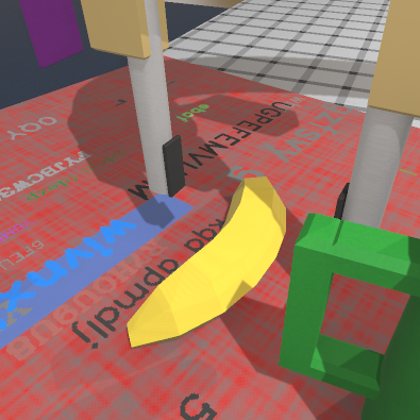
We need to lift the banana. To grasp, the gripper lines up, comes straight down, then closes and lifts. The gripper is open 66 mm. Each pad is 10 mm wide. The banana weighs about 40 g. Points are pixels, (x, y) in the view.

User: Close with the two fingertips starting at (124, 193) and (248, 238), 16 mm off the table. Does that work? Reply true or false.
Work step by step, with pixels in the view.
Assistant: Way in: a finger hits the banana at (259, 230).
Answer: false
